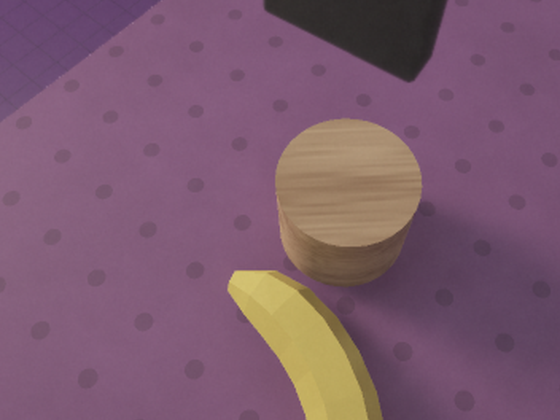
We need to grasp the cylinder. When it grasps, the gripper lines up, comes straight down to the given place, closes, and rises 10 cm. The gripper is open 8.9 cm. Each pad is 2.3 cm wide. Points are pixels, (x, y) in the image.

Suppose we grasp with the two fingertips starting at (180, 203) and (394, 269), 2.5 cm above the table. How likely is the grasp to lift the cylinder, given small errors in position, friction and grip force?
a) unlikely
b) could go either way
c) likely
b
